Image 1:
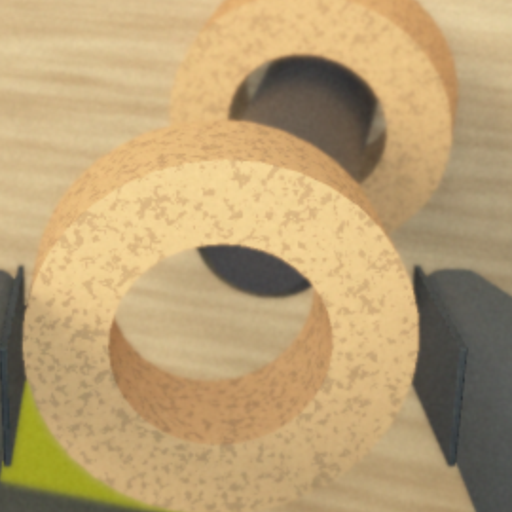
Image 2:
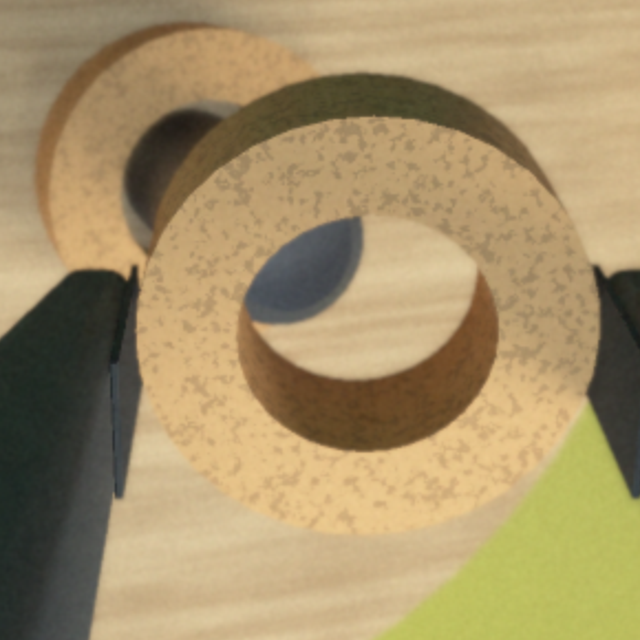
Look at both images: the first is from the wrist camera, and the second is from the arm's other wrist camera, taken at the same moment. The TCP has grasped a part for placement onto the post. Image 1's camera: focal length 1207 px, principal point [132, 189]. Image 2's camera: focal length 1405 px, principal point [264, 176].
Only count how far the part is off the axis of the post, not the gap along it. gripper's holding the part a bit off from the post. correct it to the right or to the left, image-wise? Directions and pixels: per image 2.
to the left
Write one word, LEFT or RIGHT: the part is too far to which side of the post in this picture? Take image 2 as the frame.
RIGHT
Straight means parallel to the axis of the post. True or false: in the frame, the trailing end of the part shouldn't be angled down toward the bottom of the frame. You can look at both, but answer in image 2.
True
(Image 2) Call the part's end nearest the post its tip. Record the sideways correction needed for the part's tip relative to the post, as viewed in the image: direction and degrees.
Left, 17°
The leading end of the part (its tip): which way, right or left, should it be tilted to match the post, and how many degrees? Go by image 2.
Left, 17°
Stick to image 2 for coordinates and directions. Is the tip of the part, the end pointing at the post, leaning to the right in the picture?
Yes
